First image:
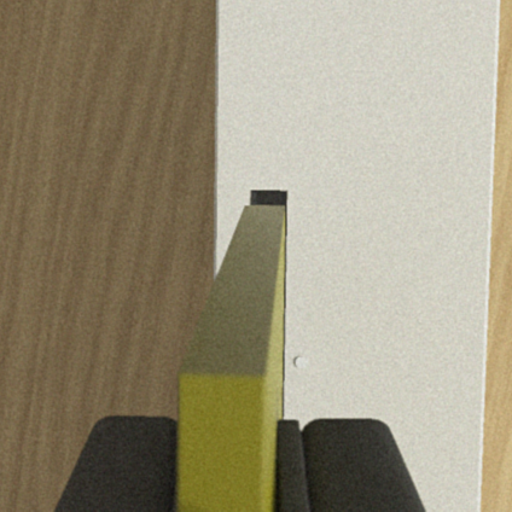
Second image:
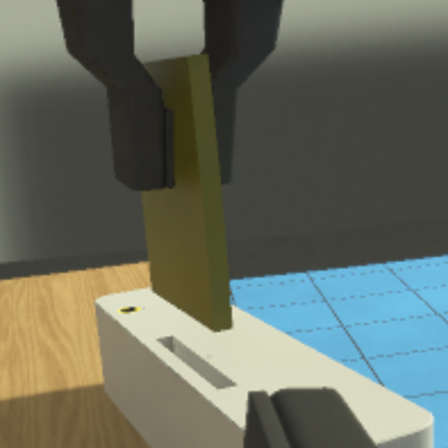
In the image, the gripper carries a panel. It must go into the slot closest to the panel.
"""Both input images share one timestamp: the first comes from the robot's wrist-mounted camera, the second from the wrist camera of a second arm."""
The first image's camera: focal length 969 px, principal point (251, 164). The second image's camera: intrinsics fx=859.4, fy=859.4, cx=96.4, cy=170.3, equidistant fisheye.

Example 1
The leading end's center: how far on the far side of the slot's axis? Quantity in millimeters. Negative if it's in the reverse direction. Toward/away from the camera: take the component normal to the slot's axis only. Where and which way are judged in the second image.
0.2
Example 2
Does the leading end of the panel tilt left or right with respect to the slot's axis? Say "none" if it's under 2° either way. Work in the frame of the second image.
none
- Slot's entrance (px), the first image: (265, 360)
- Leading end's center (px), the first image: (262, 394)
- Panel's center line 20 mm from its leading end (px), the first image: (256, 447)
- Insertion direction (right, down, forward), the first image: [0.05, -0.10, 0.99]
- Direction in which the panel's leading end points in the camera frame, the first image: [0.05, -0.10, 0.99]
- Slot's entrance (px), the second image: (193, 360)
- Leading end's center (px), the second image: (188, 308)
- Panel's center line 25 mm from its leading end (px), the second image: (181, 230)
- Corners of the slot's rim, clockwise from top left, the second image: (155, 339), (172, 335), (238, 385), (217, 389)
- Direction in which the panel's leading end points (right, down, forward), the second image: [0.11, 0.99, 0.10]
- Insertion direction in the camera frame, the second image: [0.11, 0.99, 0.10]
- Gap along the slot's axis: 17.1 mm
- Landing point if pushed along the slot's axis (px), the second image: (193, 359)
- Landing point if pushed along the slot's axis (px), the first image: (266, 359)
